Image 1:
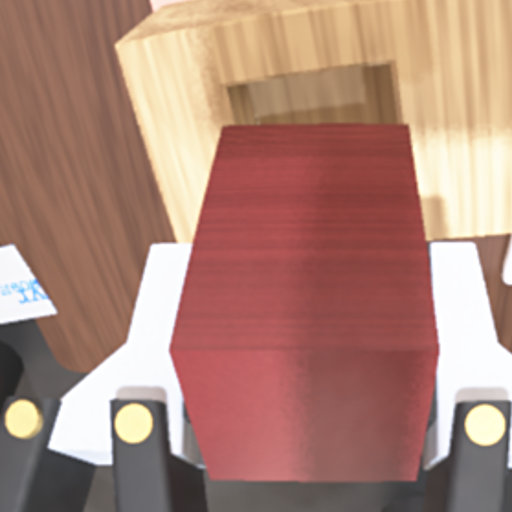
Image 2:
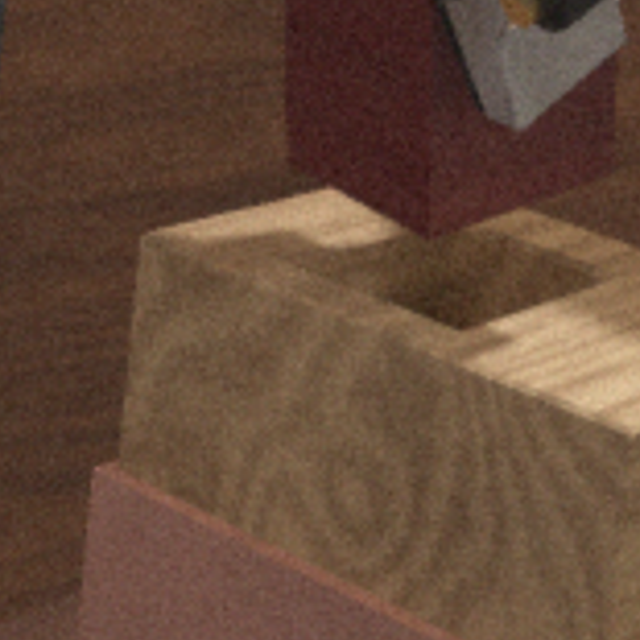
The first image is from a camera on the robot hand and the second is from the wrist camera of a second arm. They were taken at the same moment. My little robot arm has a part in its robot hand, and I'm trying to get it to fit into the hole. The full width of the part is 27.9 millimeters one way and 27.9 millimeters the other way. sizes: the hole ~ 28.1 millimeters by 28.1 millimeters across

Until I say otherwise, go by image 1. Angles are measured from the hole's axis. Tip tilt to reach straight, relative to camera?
8° away from the camera.
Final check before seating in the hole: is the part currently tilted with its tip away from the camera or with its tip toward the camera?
It is tilted with its tip 8° toward the camera.
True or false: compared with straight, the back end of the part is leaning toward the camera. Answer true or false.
false
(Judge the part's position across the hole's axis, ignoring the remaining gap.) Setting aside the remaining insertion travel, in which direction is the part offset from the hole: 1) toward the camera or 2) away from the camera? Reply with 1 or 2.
2
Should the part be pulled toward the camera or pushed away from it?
pulled
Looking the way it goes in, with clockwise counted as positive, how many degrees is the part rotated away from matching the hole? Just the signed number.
+9
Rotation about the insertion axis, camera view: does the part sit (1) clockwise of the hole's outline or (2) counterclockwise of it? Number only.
1
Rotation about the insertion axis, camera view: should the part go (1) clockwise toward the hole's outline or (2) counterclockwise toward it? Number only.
2
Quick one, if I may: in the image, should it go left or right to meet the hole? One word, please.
left
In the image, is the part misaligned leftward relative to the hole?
No
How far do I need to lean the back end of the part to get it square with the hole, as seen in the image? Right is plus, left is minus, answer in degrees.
-3°
